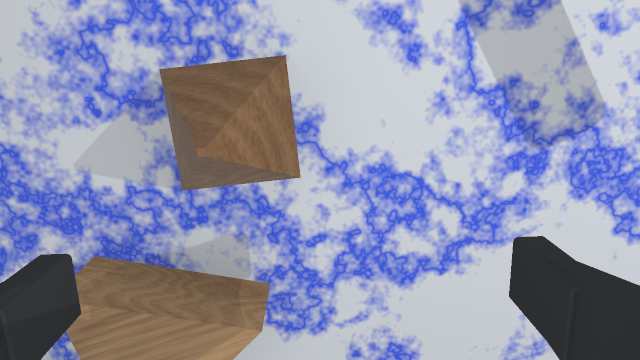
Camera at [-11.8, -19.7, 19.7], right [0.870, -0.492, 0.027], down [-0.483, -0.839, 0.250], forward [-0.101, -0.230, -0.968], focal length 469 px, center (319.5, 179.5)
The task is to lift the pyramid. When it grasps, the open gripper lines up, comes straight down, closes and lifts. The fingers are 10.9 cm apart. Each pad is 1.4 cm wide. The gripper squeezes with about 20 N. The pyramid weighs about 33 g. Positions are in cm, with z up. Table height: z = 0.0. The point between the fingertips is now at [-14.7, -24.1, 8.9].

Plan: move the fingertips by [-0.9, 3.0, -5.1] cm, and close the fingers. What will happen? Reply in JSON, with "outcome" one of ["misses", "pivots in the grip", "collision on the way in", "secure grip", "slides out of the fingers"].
{"outcome": "secure grip"}

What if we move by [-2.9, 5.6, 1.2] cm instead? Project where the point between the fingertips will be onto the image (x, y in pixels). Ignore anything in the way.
[37, 151]

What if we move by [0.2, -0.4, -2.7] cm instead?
[310, 244]

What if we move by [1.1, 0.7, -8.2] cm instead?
[314, 162]

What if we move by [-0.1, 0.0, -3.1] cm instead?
[295, 234]
